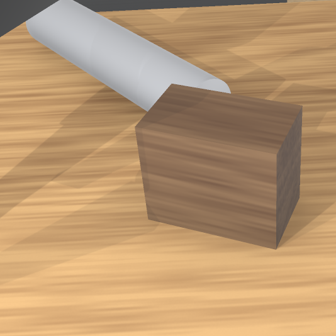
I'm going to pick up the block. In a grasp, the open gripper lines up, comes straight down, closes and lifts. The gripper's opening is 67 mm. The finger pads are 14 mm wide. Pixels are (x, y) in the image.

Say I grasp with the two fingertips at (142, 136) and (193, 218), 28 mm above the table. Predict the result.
It slips out as the fingers close.
